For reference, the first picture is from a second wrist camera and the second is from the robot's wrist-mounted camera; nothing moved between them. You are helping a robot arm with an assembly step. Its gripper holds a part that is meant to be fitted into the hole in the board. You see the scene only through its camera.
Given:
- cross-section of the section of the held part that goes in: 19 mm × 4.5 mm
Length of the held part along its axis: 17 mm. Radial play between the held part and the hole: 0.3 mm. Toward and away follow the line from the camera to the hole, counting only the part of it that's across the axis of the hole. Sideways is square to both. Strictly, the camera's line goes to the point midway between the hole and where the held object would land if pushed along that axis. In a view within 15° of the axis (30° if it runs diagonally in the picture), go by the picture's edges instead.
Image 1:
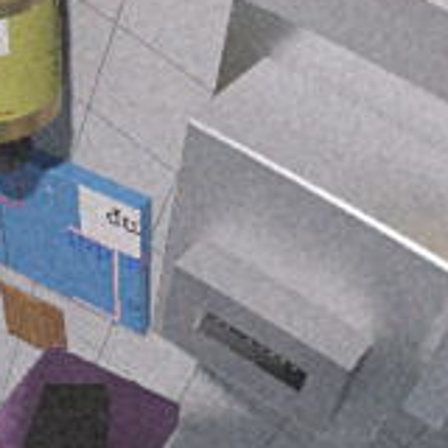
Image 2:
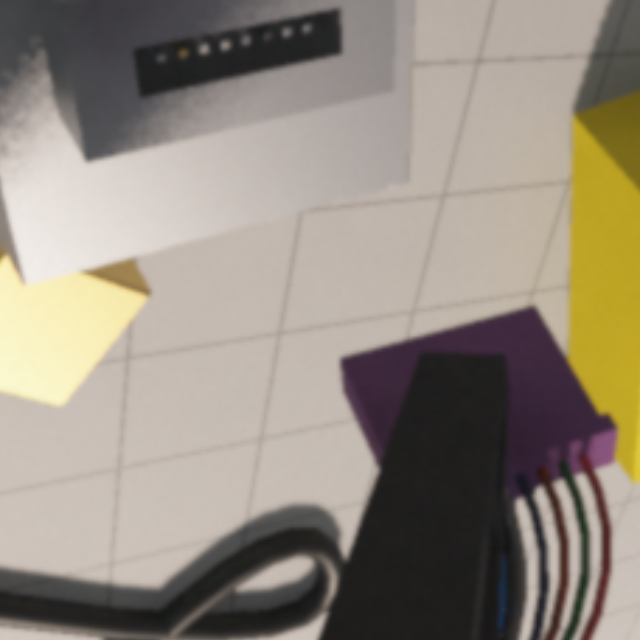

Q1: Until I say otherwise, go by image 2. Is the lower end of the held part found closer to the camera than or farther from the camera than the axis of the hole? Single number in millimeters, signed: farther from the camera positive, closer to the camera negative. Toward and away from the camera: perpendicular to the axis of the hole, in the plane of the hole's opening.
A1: 16

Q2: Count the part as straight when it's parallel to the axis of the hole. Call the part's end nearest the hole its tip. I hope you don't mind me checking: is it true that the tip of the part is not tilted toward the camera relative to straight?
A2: Yes

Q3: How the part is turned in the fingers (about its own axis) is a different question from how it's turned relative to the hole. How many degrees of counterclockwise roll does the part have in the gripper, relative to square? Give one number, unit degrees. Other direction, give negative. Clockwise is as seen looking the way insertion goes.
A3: -5

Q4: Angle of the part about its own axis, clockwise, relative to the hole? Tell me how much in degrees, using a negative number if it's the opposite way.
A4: -4

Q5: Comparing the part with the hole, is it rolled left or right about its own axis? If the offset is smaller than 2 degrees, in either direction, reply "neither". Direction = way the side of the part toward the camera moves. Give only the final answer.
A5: Left

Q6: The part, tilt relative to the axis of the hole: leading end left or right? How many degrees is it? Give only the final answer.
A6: 6 degrees right

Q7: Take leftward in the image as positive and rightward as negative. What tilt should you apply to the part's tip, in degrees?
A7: 6°
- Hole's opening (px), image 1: [249, 349]
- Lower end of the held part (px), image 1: [115, 382]
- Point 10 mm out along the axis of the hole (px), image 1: [214, 390]
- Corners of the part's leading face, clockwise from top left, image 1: [51, 341], [182, 402], [179, 423], [52, 363]
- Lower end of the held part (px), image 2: [438, 345]
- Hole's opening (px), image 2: [242, 52]
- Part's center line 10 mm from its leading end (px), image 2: [479, 422]
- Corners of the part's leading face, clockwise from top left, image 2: [337, 355], [534, 302], [532, 335], [341, 388]
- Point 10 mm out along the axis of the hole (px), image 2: [287, 115]
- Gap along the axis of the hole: 28 mm
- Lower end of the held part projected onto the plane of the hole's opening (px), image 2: [312, 165]
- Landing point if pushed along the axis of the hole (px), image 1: [231, 262]

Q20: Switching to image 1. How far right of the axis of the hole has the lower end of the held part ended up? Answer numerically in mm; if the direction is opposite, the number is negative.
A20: -11

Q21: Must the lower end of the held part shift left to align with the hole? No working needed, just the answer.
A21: No
